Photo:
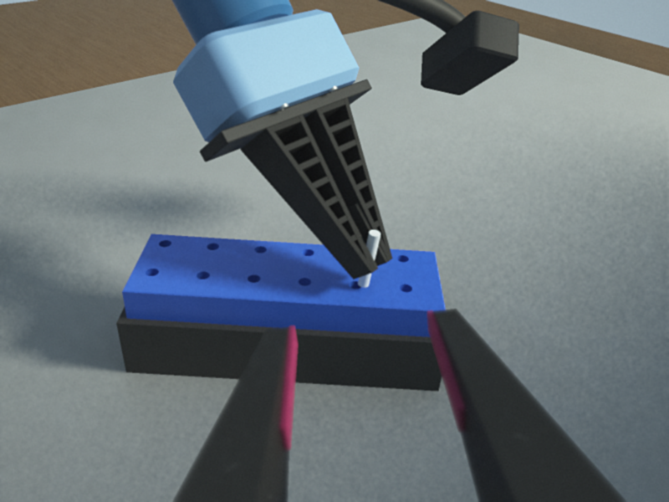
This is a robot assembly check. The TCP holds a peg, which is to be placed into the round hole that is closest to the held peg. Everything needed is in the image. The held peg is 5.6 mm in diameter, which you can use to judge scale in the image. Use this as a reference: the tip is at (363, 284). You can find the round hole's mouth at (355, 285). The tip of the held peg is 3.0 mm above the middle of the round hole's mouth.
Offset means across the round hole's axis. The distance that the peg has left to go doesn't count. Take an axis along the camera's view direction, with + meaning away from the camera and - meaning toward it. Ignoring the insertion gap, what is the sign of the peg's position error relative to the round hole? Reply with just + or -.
-
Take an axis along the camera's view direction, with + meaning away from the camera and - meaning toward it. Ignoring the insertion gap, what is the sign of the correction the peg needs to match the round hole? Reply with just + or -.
+
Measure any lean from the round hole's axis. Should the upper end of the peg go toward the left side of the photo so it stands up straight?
Yes
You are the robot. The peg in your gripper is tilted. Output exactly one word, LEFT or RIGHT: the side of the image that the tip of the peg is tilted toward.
LEFT
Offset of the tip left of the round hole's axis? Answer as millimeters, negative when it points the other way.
-4.0
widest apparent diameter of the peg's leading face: 11 px
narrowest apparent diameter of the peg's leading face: 7 px
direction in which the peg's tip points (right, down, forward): [-0.15, 0.81, 0.57]
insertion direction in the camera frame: [-0.06, 0.82, 0.58]
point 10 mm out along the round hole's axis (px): (356, 269)
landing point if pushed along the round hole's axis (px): (362, 288)
